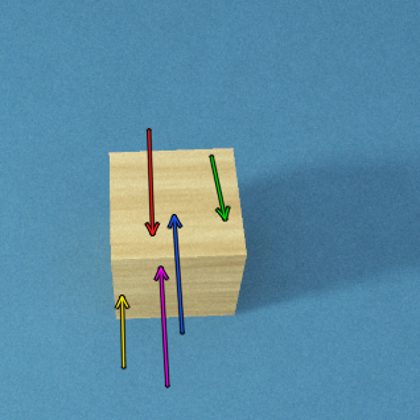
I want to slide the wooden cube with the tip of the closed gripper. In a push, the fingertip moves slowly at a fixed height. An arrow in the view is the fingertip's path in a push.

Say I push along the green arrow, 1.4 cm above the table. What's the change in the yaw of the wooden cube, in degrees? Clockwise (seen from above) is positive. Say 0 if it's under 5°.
34
